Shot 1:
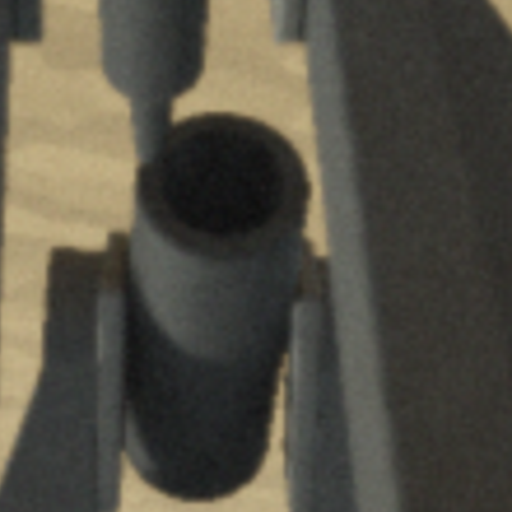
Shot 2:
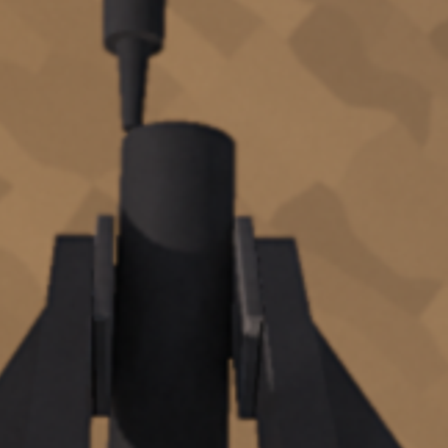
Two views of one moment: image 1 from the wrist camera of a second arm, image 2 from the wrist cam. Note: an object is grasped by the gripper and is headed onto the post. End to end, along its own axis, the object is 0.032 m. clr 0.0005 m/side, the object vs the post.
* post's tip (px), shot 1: x=150, y=150
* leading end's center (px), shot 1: x=222, y=182
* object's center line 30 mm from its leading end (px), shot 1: x=197, y=419
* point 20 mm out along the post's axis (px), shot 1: x=147, y=329
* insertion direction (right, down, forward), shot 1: [-0.01, -0.68, -0.73]
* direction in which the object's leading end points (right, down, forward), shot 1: [0.01, -0.66, -0.75]
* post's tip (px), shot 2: x=132, y=129
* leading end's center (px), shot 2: x=179, y=142
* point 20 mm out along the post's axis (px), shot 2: x=127, y=342
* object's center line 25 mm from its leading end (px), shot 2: x=169, y=417
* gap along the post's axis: 2 mm
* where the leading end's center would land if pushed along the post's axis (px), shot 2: x=179, y=125
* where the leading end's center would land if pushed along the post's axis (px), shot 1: x=223, y=166

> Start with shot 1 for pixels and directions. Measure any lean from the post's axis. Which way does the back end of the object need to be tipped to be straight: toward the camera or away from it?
The back end needs to be tipped toward the camera.

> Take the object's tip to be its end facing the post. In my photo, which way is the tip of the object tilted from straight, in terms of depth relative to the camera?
Toward the camera

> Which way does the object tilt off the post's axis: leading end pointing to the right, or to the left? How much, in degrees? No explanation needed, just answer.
right, 1.3°

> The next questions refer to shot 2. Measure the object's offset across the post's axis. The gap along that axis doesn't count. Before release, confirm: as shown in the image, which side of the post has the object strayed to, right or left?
Right

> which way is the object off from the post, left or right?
right
